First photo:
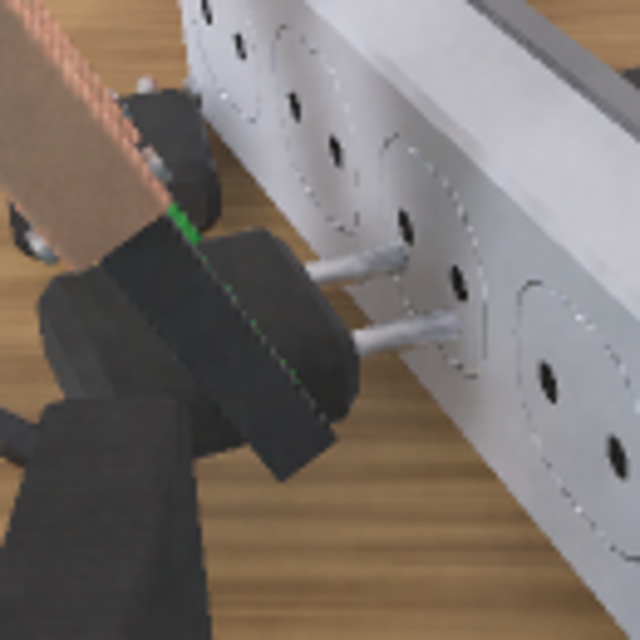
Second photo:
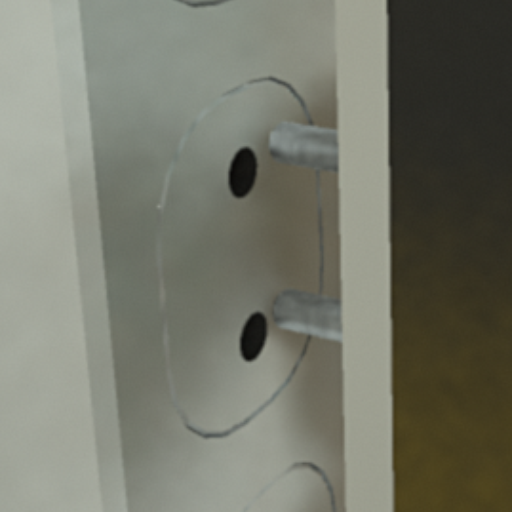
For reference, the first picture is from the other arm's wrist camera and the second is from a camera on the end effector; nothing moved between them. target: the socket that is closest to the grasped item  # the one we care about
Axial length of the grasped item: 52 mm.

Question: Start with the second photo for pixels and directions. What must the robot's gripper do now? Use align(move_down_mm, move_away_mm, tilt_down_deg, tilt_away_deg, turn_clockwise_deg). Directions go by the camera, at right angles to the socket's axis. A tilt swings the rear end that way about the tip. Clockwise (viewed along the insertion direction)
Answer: align(3.8, -2.3, -1, 1, -3)
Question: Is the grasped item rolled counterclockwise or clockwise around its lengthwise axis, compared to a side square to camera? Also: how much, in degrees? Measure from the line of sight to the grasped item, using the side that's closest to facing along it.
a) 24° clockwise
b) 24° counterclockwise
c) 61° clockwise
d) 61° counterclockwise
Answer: b
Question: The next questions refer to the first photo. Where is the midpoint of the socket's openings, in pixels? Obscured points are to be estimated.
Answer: (431, 255)
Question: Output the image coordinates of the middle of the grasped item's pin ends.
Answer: (429, 288)
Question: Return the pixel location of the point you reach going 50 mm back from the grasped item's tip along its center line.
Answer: (81, 375)
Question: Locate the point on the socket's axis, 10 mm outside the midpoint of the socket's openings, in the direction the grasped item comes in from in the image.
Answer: (366, 273)
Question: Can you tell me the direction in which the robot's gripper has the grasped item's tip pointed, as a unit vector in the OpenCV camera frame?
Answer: [0.91, -0.19, 0.36]
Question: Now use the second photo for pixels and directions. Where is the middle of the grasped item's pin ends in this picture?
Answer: (279, 225)
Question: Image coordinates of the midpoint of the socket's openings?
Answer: (248, 256)
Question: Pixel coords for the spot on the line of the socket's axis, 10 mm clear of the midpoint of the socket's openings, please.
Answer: (329, 271)
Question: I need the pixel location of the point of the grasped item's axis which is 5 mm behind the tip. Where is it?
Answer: (318, 233)
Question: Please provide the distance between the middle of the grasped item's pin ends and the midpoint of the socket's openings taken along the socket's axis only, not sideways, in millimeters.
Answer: 1.7 mm
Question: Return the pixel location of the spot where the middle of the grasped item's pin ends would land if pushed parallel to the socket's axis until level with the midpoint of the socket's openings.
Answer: (266, 223)
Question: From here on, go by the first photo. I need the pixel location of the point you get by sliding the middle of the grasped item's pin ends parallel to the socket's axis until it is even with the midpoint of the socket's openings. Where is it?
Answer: (439, 285)
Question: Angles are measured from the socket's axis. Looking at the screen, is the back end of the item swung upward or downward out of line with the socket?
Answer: upward
